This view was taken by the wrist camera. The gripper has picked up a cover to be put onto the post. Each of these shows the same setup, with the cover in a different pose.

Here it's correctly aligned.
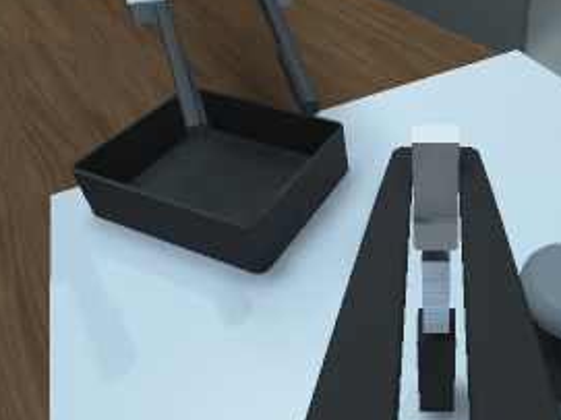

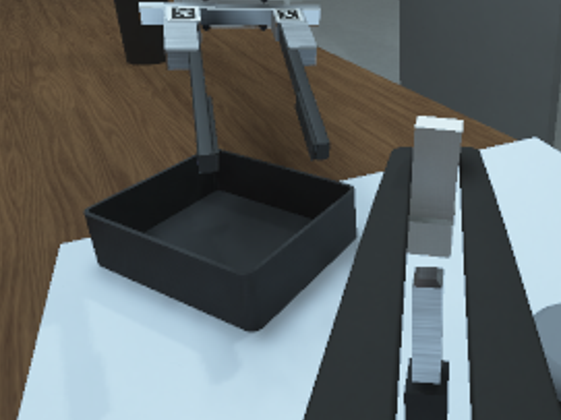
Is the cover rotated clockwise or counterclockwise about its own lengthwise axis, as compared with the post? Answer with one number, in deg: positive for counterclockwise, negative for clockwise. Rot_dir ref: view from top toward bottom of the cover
-0.3
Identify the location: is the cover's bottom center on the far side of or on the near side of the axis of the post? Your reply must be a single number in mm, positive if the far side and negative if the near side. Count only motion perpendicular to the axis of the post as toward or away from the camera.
1
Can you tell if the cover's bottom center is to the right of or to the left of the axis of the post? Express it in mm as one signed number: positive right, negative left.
0

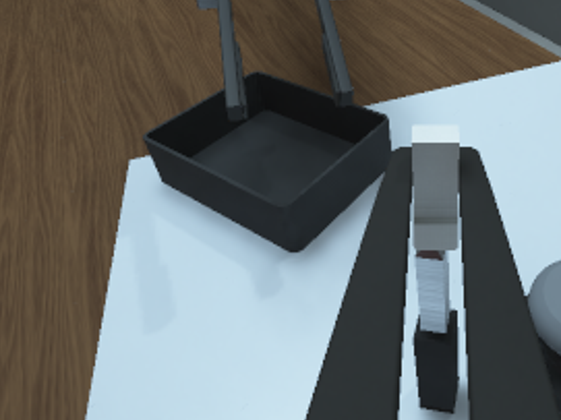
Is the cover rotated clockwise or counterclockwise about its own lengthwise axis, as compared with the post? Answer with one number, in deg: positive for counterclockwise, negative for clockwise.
10.4
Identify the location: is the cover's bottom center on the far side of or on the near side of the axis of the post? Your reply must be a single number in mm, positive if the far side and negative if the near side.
0
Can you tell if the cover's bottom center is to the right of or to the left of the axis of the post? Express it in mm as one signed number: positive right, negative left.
2

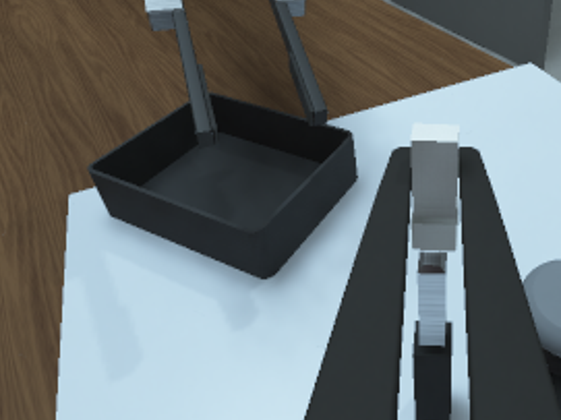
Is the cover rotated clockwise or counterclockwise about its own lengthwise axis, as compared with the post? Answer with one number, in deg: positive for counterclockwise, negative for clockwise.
-1.3
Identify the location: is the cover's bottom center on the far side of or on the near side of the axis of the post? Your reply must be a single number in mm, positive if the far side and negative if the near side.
1
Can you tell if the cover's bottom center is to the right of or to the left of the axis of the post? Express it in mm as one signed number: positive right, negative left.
1

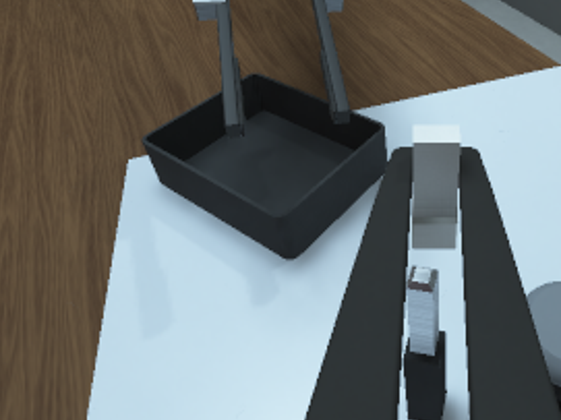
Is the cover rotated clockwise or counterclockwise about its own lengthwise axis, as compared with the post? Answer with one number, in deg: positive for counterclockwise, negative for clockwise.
11.9
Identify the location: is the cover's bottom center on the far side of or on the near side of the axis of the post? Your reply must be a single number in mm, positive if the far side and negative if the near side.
2
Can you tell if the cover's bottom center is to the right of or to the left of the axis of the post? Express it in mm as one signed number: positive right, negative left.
4

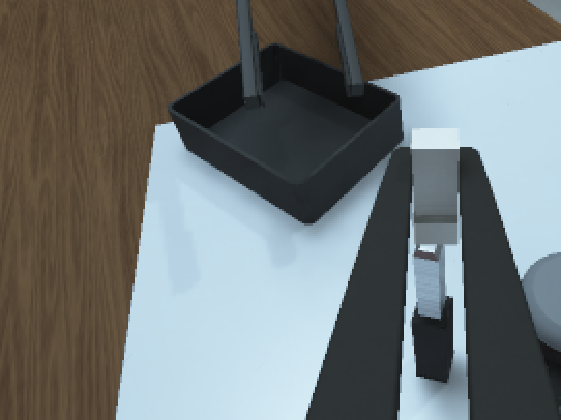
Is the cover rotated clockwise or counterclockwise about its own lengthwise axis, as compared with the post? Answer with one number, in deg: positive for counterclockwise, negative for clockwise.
13.4
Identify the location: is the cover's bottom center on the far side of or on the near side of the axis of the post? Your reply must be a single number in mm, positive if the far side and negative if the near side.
-6
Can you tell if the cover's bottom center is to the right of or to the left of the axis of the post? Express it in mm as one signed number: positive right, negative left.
3

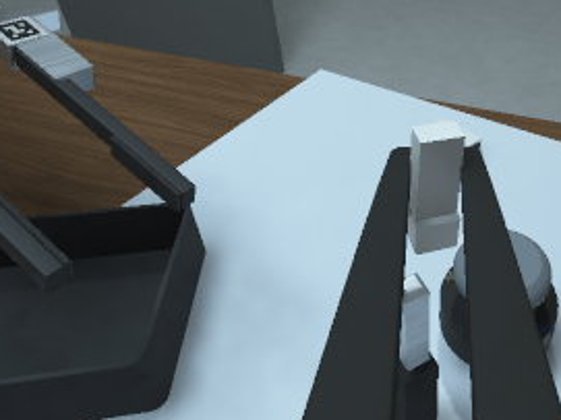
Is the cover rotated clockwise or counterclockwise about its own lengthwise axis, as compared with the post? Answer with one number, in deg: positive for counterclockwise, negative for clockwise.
-11.5
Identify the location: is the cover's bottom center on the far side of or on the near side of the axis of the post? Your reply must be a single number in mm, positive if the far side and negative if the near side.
4
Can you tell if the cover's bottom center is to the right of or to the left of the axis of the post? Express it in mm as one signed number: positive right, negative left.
7

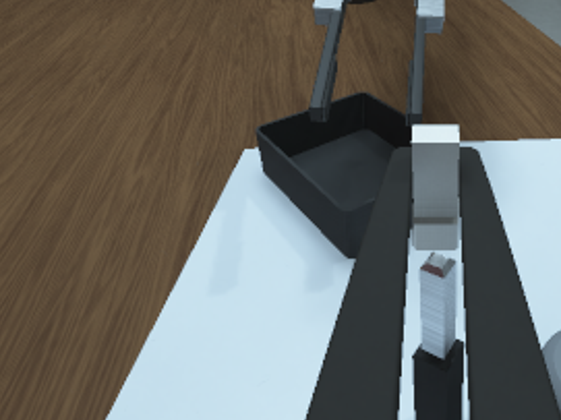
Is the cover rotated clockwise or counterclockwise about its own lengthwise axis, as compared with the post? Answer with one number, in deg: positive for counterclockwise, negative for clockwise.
28.3
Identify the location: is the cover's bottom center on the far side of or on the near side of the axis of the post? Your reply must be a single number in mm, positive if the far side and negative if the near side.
-2
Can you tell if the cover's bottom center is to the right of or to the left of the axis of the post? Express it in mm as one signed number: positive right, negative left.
-1
